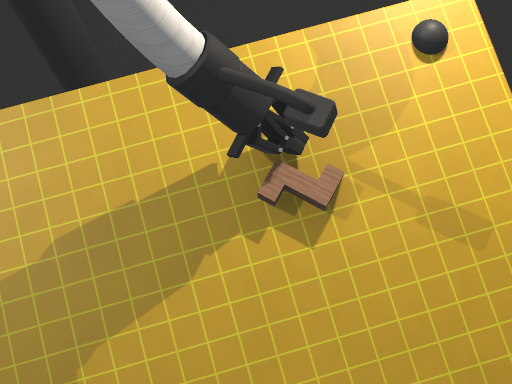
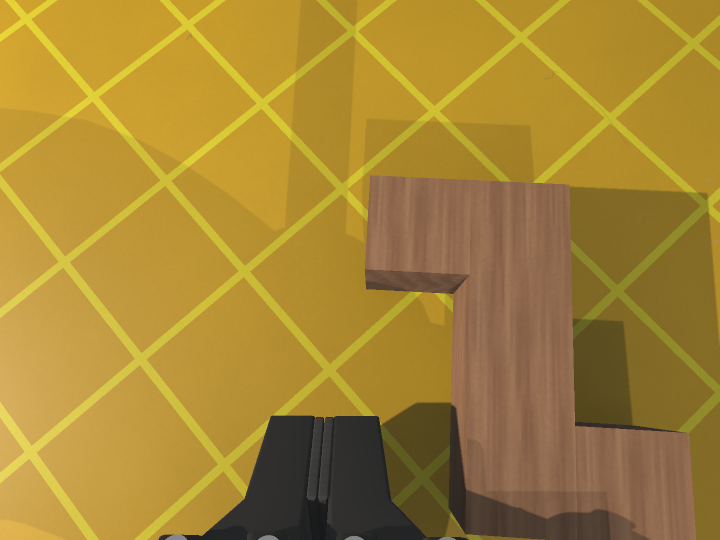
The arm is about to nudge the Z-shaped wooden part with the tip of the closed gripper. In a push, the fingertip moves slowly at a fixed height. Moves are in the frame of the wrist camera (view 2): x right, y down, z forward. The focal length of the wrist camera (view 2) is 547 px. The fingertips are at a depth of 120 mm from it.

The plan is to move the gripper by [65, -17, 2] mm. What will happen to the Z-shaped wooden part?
It slides, and turns counterclockwise by about 60° (seen from above).

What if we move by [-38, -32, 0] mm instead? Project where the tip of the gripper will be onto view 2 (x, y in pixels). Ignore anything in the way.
[154, 304]

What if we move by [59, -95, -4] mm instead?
[603, 9]

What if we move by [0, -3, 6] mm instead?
[328, 430]

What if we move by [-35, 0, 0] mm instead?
[168, 451]
